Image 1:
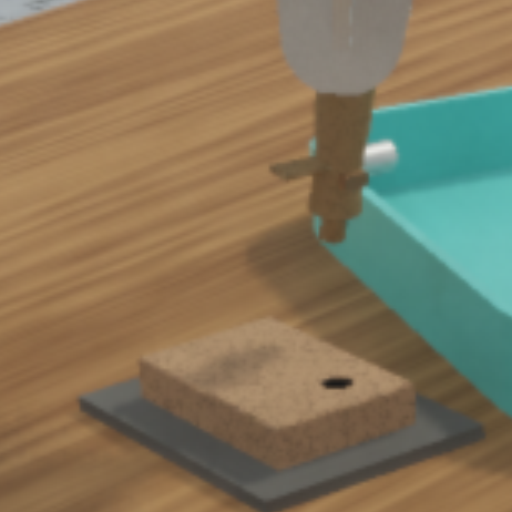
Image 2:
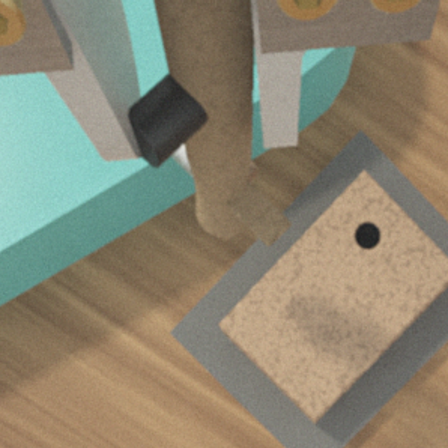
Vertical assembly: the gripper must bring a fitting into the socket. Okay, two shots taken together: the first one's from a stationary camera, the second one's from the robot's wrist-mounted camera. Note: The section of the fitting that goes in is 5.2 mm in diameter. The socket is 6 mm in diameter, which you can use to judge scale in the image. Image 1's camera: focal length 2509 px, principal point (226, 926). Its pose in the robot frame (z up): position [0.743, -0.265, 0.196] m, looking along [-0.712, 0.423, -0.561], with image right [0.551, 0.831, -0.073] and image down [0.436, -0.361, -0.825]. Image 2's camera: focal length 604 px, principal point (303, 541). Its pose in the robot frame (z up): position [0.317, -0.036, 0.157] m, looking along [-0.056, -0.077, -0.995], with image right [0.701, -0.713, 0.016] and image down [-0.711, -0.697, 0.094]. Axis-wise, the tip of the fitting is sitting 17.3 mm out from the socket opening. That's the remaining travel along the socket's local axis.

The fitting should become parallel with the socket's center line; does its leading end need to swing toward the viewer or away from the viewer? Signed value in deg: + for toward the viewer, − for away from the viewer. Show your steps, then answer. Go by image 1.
Leading end at (332, 238)
20 mm back along its center line: (340, 139)
If it were straight, that would be at (327, 136)
The difference has a component of 2.8 px toward the viewer
At about 1.59 px/mm, that's 2.8 / 1.59 = 1.8 mm
Its top leans asin(1.8 / 20) = 5° that way, so its leading end points away from the viewer
Answer: 5

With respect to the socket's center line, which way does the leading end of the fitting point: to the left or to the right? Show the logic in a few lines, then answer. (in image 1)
Leading end at (332, 238)
20 mm back along its center line: (340, 139)
If it were straight, that would be at (327, 136)
The difference has a component of 13.6 px to the right
At about 5.22 px/mm, that's 13.6 / 5.22 = 2.6 mm
Its top leans asin(2.6 / 20) = 7° that way, so its leading end points to the left
Answer: Left

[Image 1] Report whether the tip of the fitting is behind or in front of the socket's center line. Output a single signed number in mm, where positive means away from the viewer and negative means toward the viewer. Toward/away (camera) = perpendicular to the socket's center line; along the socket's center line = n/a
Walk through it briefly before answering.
Image 1: leading end at (332, 238), socket at (337, 382)
Image 2: leading end at (225, 228), socket at (367, 235)
Let g be the gap along the axis, d the offset away from image 1's camera, and s the offset to the right in image 1
s ≈ 0.4 mm
In image 1 it looks 27.9 mm out along the axis: 0.93 g + 0.38 d = 27.9
In image 2 it looks -28.0 mm across the axis (right is positive): -0.89 d - 0.46 s = -28.0
Solving: g = 17.2 mm, d = 31.3 mm
Answer: 31.3
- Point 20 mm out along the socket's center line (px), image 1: (332, 281)
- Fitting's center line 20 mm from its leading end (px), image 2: (219, 161)
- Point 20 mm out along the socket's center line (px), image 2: (380, 194)
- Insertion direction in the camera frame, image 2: [-0.02, -0.09, 1.00]
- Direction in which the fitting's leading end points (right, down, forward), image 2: [-0.08, 0.05, 1.00]
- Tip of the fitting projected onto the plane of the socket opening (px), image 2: (234, 260)
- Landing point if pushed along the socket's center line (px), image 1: (336, 322)
